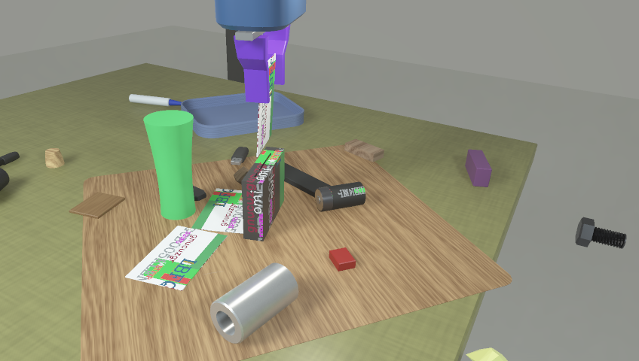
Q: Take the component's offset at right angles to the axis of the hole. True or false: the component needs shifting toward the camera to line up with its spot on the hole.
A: True

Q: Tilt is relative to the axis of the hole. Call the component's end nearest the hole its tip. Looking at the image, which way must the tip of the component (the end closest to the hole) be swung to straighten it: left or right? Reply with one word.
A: right

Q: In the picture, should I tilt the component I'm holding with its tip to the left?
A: No

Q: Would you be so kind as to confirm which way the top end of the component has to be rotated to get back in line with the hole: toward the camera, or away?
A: Away
